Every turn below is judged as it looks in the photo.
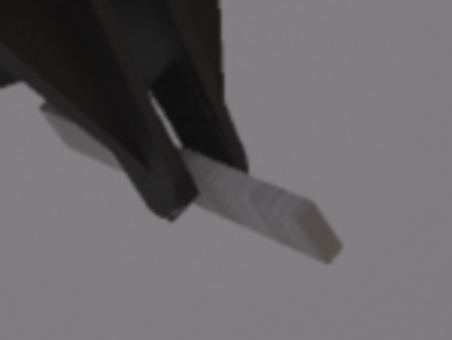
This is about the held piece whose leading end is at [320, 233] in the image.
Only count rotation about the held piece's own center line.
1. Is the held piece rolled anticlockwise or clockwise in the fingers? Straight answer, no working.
anticlockwise
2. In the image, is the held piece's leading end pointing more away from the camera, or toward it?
toward
